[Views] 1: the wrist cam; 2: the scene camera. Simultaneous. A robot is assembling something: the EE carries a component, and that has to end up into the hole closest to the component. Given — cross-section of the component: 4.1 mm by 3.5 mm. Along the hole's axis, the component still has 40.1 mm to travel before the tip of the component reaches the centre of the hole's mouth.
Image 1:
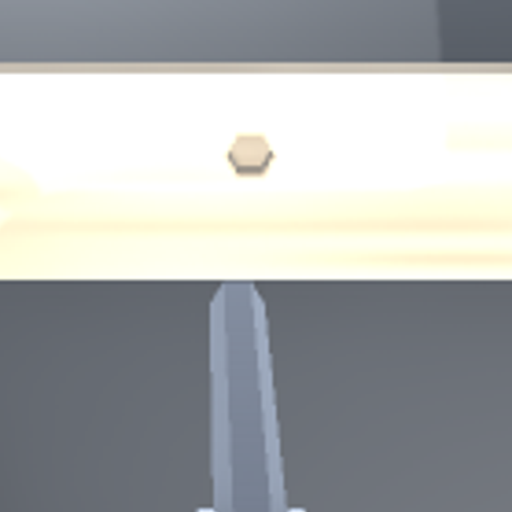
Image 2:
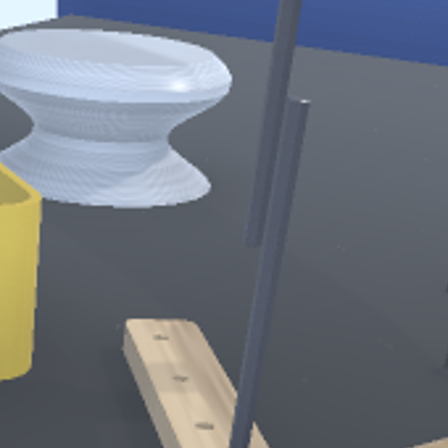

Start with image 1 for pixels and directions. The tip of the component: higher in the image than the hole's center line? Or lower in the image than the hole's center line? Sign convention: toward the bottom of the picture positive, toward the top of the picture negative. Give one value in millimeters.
+3.5
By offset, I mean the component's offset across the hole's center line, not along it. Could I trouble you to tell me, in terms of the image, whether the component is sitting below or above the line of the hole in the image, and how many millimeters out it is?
Below, 3.5 mm
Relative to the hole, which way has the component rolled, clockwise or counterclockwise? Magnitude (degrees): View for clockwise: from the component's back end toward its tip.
0°
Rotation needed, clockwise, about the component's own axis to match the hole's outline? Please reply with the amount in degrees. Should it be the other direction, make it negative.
0
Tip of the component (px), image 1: [237, 303]
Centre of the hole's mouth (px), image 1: [250, 155]
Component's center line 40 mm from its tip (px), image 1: [247, 475]
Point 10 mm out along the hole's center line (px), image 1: [252, 177]
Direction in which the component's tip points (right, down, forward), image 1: [0.00, -0.19, 0.98]
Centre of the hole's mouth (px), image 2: [204, 425]
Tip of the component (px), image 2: [251, 244]
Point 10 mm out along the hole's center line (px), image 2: [211, 382]
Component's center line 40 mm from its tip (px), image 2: [287, 22]
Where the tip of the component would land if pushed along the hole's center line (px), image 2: [222, 429]
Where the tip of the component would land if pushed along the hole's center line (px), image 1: [230, 193]
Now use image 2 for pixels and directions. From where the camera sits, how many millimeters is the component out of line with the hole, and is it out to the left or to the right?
3.9 mm, to the right
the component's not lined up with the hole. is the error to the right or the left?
to the right
